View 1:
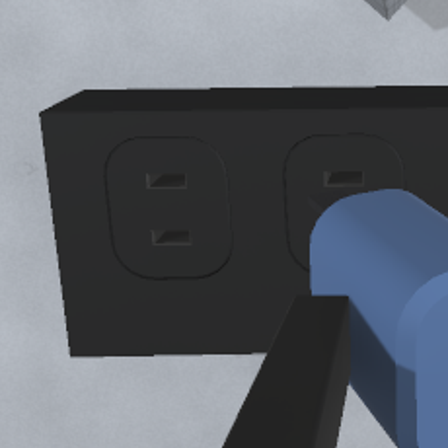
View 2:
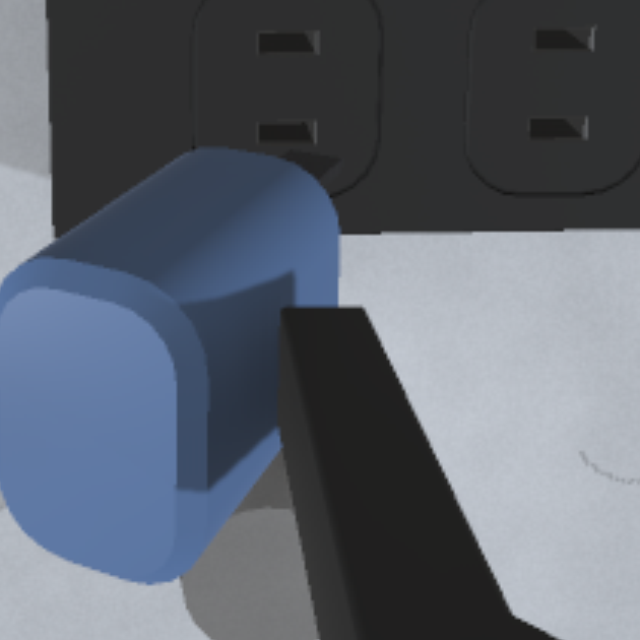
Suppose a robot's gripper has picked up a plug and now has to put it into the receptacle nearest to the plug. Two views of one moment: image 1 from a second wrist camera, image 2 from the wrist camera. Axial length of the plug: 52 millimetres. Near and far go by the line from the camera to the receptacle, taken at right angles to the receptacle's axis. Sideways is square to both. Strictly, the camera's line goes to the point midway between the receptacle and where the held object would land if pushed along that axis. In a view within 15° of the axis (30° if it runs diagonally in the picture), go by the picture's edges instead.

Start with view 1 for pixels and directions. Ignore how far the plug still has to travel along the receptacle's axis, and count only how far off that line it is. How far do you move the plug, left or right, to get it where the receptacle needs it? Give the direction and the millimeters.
2.2 mm right
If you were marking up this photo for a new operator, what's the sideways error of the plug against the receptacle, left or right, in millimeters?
Left, 2.2 mm
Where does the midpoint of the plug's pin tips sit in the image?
(325, 229)
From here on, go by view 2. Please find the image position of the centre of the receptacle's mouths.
(287, 88)
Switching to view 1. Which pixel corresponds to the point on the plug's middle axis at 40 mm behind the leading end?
(429, 329)
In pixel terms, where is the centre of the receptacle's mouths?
(345, 206)
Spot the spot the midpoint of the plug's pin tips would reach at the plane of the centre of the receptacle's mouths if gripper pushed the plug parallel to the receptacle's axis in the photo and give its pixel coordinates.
(343, 179)
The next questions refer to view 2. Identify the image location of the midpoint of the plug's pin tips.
(315, 211)
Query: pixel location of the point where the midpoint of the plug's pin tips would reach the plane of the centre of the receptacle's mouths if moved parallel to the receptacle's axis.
(287, 132)
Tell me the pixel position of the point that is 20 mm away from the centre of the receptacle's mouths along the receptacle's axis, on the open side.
(305, 137)
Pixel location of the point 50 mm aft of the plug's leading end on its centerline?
(98, 419)
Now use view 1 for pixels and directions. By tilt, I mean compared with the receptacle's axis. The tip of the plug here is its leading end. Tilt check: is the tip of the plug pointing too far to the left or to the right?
left
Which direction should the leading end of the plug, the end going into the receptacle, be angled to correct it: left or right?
right
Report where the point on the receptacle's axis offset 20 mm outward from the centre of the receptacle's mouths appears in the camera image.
(333, 244)
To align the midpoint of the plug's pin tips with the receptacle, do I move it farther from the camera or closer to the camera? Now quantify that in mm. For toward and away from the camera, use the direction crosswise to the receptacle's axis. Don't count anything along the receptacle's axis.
Farther, 5.8 mm
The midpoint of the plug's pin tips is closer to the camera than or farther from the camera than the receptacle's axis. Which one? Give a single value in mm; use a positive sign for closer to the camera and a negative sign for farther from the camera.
5.8
